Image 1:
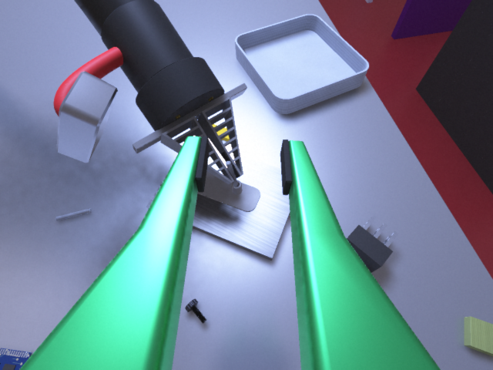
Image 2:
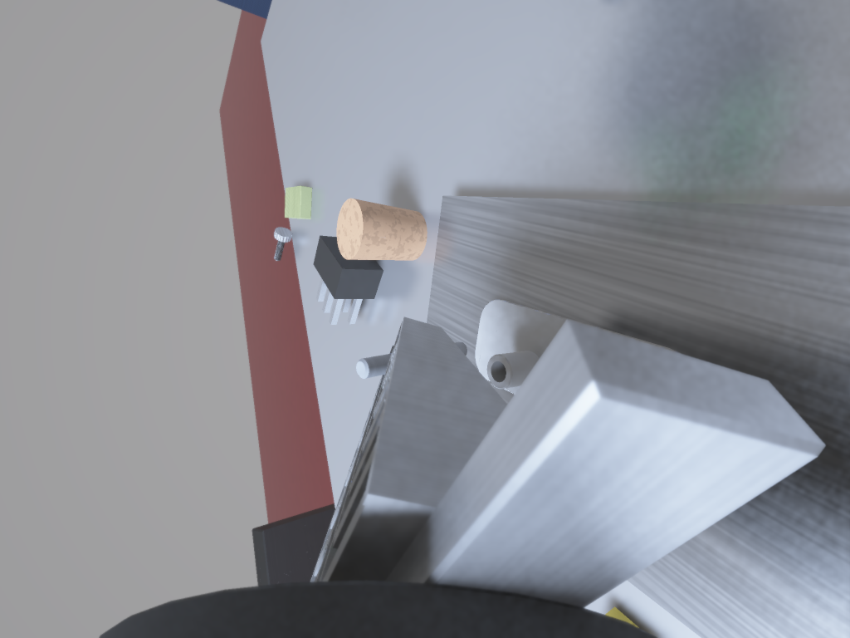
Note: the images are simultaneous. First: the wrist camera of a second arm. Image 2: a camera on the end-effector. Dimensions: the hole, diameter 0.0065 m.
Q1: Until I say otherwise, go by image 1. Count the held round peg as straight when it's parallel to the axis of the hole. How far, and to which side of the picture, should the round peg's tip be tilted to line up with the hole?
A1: 8° to the left

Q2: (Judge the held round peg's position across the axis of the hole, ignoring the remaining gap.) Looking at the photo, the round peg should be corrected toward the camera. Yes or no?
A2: No

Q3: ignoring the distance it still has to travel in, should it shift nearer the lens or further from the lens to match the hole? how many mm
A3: further from the lens, 8 mm

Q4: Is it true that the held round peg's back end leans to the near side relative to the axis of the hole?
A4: No
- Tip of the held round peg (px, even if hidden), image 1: x=236, y=184
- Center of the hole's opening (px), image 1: x=236, y=184
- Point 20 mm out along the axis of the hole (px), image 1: x=235, y=174
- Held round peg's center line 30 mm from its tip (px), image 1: x=229, y=166
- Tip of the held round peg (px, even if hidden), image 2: x=462, y=349
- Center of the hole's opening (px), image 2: x=498, y=371
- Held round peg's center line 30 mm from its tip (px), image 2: x=381, y=365
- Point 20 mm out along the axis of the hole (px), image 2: x=447, y=379
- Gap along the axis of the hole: 13 mm
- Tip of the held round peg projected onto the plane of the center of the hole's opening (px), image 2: x=494, y=346
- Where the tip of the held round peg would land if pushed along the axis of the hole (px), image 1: x=236, y=190

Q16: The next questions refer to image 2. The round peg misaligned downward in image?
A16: No

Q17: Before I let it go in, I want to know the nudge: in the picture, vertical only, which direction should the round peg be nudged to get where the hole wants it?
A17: Down
